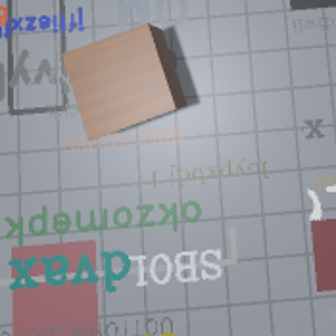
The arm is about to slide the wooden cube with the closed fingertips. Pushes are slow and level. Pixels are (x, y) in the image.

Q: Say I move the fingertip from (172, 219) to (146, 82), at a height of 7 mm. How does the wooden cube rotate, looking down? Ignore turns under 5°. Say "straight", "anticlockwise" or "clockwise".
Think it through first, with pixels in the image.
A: In the image, it goes mostly up.
The center of mass is at (128, 81).
The push's line passes right of the center of mass.
Pushing up, right of the center of mass, turns it counterclockwise.
Answer: anticlockwise
